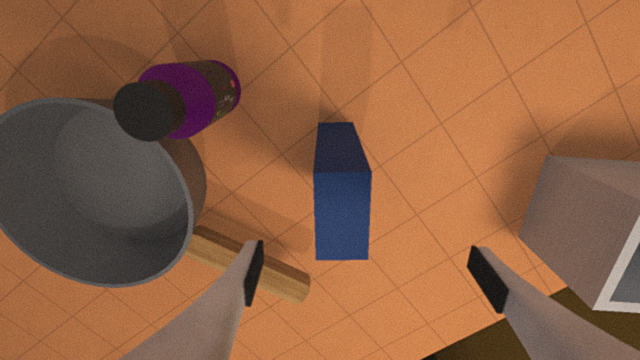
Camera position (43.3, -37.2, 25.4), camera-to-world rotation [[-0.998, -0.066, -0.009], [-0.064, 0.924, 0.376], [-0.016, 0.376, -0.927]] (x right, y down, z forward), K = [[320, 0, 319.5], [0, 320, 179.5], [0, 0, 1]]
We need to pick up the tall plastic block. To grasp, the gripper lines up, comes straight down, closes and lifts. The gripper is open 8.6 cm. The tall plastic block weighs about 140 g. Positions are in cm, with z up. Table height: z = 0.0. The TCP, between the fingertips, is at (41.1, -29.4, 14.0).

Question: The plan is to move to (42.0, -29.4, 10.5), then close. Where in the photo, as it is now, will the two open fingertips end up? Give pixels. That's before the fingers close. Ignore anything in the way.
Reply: (257, 210) and (422, 215)

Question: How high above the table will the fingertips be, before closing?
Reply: 10.5 cm

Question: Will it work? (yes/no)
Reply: yes
